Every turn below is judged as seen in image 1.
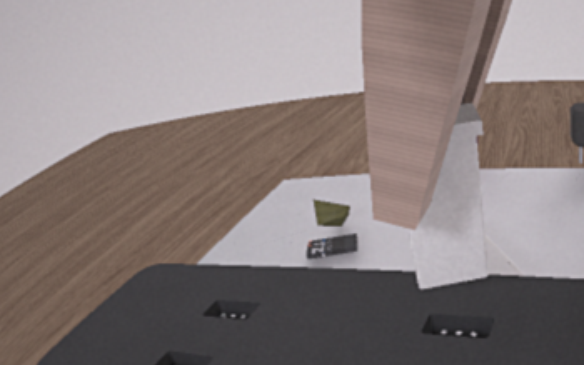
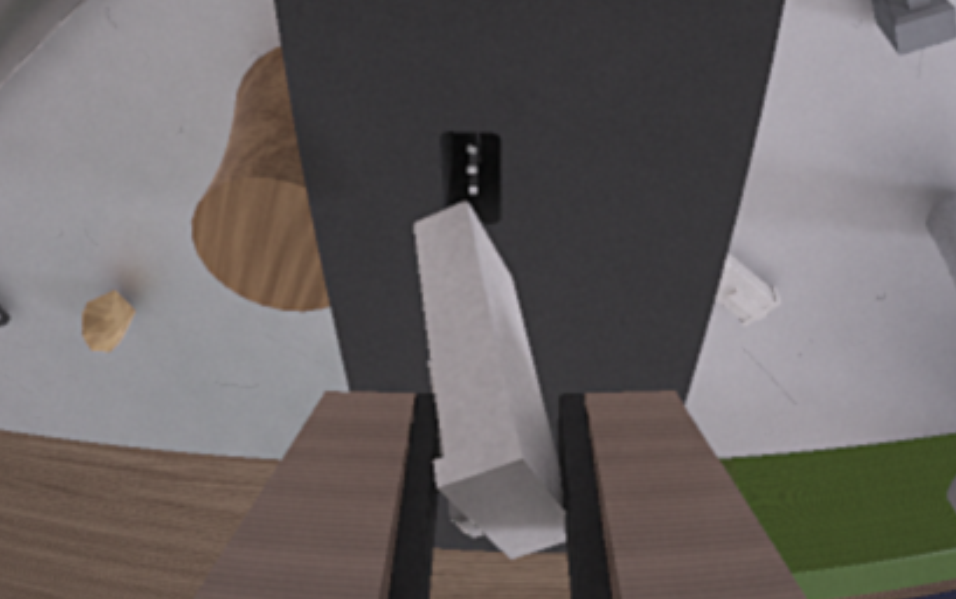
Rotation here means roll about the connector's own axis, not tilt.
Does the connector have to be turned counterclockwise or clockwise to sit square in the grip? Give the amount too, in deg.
Clockwise, 22.4°
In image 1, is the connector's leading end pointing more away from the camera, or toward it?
Away
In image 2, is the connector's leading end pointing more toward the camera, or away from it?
Away
